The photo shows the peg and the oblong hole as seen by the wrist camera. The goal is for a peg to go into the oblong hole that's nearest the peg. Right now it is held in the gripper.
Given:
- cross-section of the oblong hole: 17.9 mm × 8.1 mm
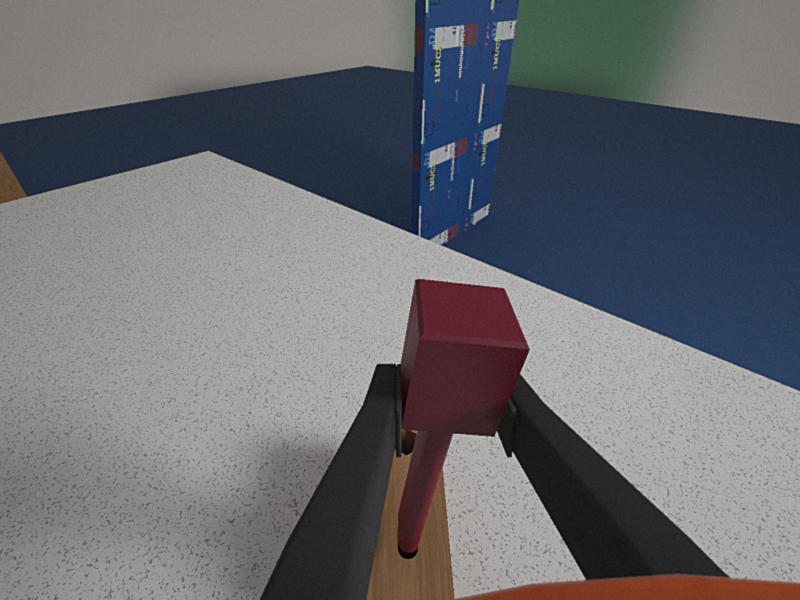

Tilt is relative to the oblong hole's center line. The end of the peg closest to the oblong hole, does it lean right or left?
It leans left.
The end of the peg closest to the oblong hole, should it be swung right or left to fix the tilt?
It should be swung right.
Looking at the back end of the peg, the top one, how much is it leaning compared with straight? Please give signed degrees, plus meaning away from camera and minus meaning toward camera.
+4°
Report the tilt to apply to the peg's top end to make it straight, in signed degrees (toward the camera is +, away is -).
+4°
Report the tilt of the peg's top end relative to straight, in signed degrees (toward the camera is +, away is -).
-4°
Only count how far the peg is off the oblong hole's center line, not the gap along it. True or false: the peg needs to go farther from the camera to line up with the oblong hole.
True
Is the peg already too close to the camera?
Yes
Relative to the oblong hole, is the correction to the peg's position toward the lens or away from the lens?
Away from the lens
